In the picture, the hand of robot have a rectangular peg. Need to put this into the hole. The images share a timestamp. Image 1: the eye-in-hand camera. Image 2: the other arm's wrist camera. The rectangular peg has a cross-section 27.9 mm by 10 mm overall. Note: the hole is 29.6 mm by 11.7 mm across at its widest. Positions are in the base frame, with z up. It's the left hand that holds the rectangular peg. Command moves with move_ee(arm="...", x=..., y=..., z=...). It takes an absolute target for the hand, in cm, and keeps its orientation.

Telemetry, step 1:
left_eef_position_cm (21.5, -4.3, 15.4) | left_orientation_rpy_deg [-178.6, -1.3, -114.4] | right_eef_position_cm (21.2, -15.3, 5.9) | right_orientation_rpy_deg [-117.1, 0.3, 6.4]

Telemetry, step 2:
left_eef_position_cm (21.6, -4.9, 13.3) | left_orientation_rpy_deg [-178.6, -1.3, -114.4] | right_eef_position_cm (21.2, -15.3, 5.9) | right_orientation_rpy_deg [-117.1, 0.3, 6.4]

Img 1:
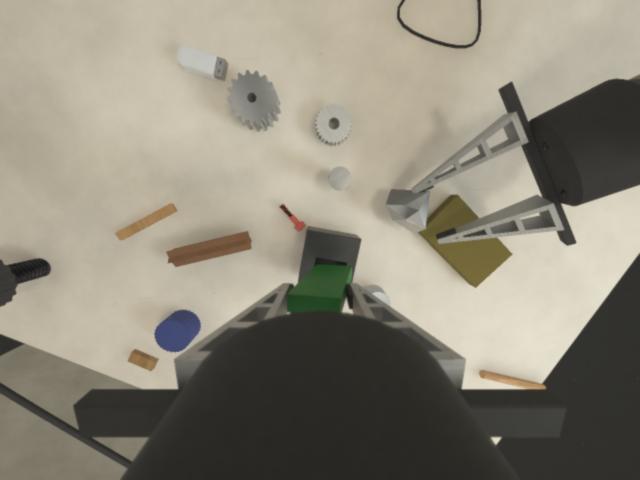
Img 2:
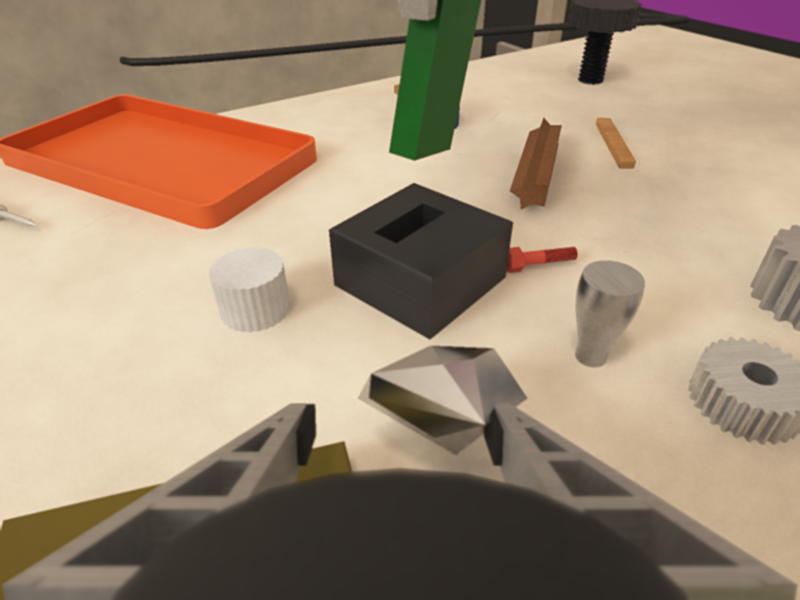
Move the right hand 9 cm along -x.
move_ee(arm="right", x=12.2, y=-15.3, z=5.9)
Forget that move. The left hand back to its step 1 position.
move_ee(arm="left", x=21.5, y=-4.3, z=15.4)
